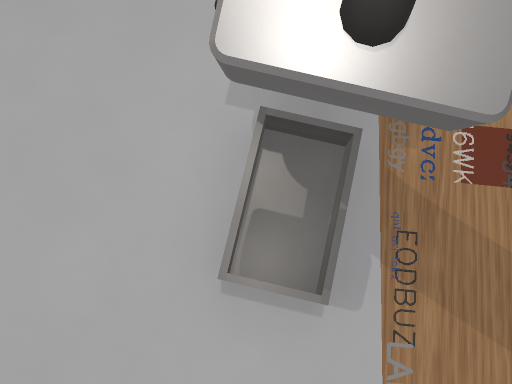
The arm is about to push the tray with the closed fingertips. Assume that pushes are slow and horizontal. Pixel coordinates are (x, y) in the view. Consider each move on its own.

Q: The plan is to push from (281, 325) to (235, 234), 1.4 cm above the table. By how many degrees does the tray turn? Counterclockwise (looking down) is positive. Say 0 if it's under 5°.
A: -25

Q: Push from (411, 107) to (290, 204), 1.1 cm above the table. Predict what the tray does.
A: It slides, and turns counterclockwise by about 20° (seen from above).

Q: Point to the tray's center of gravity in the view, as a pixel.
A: (290, 206)

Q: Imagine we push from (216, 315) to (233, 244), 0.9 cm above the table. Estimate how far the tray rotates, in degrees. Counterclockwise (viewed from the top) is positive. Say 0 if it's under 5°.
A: -12

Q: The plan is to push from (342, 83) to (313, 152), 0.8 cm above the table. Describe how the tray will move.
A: It slides along with almost no turn.

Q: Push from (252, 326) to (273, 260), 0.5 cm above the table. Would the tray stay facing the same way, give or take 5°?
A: Yes
